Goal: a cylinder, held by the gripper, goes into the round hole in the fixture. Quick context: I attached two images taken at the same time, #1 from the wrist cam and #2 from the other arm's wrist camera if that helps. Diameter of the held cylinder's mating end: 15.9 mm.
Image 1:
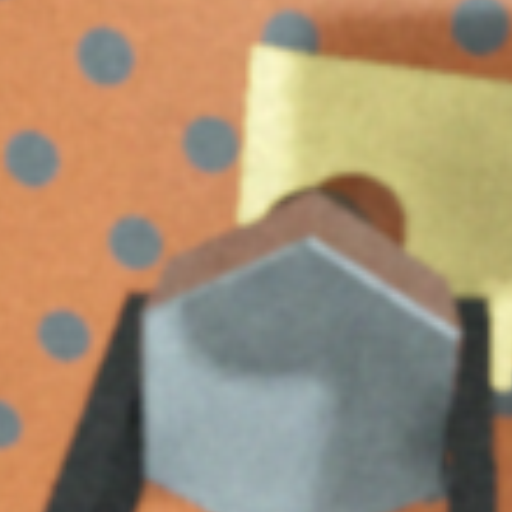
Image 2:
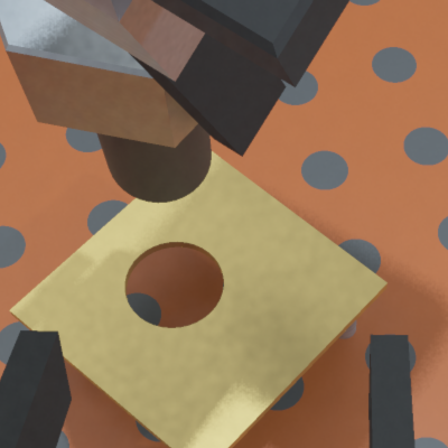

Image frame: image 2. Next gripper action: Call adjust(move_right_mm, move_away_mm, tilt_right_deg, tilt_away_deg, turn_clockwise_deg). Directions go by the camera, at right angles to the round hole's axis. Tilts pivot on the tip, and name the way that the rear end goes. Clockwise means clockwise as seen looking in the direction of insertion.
adjust(-2.6, -2.0, 0, 11, 0)
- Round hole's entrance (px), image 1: (352, 227)
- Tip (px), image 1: (315, 245)
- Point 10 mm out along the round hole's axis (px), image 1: (343, 237)
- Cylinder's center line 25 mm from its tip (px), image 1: (308, 312)
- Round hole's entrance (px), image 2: (174, 284)
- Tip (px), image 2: (159, 154)
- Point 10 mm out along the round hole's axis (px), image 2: (167, 255)
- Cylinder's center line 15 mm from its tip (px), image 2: (148, 106)
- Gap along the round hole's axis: 35.4 mm
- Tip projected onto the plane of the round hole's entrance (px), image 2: (186, 271)
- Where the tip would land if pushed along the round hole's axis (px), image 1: (353, 206)
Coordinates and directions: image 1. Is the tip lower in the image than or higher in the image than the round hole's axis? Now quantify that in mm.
3.3 mm higher
